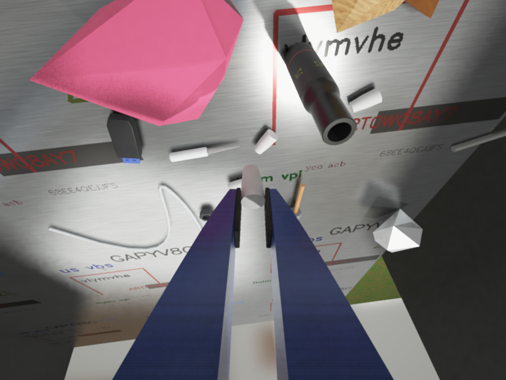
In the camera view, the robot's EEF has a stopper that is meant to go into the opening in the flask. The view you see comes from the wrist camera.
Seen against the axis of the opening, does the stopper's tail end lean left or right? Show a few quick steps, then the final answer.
Tip at (250, 170)
20 mm back along its center line: (253, 198)
If it were straight, that would be at (254, 198)
The difference has a component of 1.6 px left
At about 1.92 px/mm, that's 1.6 / 1.92 = 0.8 mm
Its tail end leans asin(0.8 / 20) = 2° that way, so its tip points right
Final answer: Left
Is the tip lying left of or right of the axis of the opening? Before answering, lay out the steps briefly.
Tip at (250, 170), opening at (339, 132)
Gap along the axis ≈ 0.4 mm
Pushed straight in, it lands at (250, 169)
Its miss has a component of 95.4 px left
Scale that way ≈ 1.91 px/mm
Offset = 95.4 / 1.91 = 49.9 mm
Final answer: Left
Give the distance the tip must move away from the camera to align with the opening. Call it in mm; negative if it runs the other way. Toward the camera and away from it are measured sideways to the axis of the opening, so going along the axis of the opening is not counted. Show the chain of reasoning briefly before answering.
Tip at (250, 170), opening at (339, 132)
Gap along the axis ≈ 0.4 mm
Pushed straight in, it lands at (250, 169)
Its miss has a component of 6.8 px farther from the camera
Scale that way ≈ 1.34 px/mm
Offset = 6.8 / 1.34 = 5.1 mm
Final answer: -5.1
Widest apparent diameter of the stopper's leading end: 16 px
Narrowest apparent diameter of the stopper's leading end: 11 px
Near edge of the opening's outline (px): (338, 123)
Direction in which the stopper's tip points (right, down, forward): [-0.06, -0.77, 0.64]
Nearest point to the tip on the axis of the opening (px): (339, 132)
